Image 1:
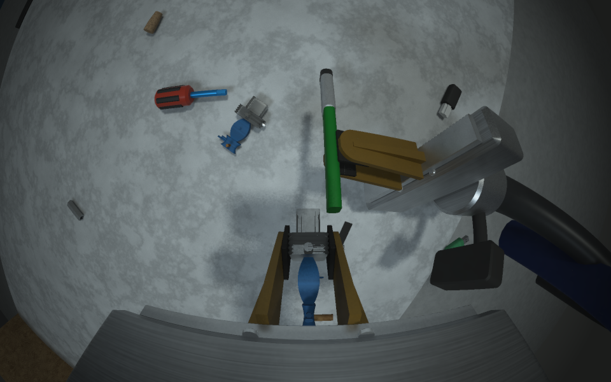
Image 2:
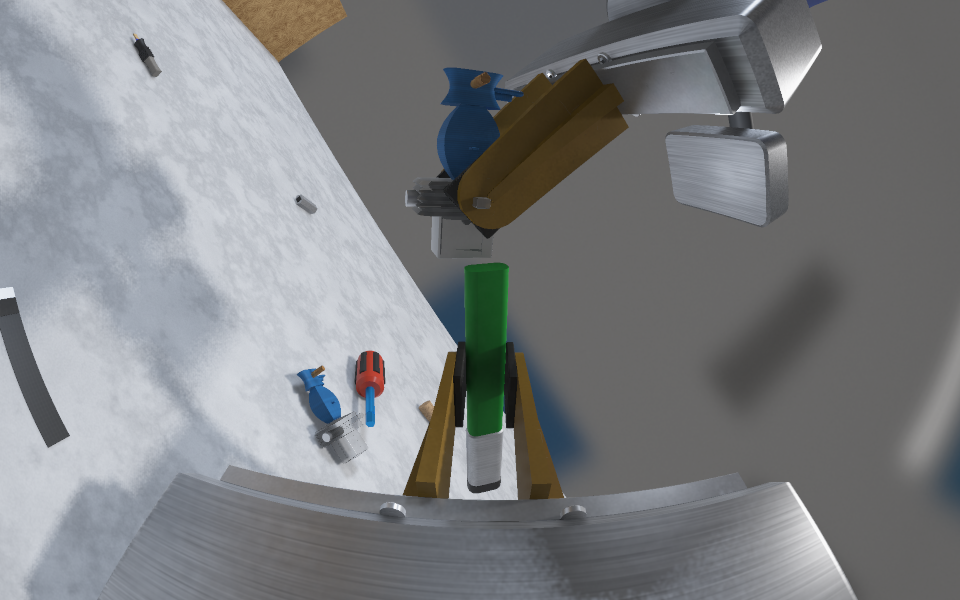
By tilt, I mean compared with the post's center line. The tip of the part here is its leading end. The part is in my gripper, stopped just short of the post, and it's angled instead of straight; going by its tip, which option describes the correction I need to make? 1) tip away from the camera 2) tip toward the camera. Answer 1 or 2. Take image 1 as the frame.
2

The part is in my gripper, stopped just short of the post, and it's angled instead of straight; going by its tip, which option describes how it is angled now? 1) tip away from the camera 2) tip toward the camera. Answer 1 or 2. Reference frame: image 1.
1

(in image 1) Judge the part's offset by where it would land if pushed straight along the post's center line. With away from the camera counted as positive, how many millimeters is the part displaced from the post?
3 mm

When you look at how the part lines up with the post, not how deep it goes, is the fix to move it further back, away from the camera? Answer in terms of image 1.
No

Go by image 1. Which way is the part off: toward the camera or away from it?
Away from the camera, 3 mm.

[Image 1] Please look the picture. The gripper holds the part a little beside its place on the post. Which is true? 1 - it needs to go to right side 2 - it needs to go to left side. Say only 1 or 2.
1

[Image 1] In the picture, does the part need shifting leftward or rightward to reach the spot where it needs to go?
It needs shifting rightward.
